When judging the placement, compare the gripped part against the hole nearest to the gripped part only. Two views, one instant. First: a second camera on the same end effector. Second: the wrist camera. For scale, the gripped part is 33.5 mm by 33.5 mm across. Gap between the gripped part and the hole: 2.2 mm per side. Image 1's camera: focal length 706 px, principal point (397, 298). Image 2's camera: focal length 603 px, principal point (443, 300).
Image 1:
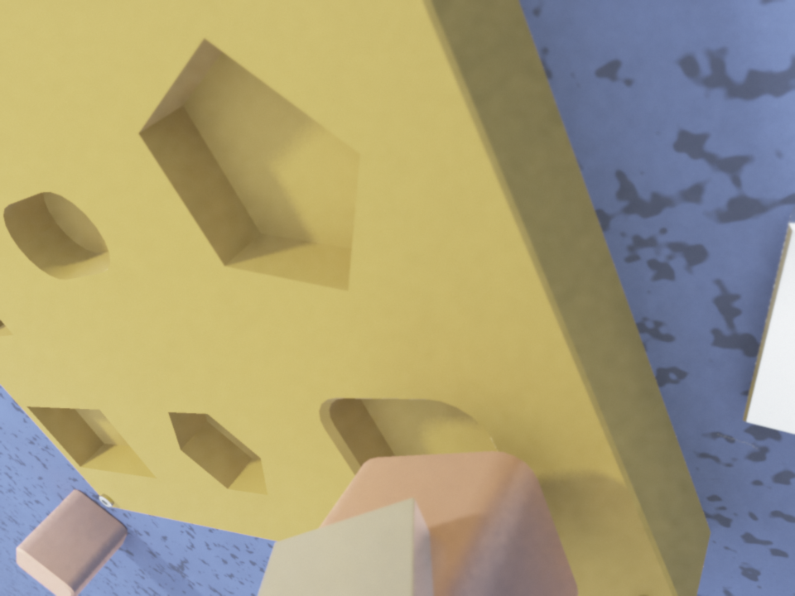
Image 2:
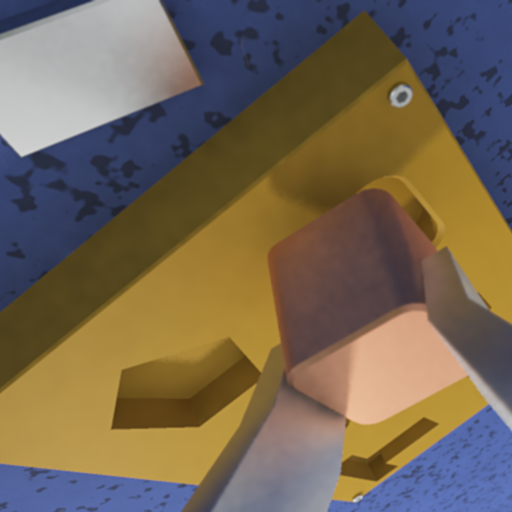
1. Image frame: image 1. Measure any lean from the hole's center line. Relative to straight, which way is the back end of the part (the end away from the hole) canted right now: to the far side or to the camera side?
Camera side

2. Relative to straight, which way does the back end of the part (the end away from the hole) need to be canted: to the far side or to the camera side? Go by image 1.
Far side

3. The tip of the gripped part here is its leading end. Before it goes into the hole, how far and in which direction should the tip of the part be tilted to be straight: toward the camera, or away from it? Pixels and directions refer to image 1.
13° toward the camera

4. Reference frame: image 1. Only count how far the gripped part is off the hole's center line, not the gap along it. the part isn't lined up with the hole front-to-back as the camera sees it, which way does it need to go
back, away from the camera

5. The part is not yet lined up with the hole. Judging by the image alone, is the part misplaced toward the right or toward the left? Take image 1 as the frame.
Toward the right
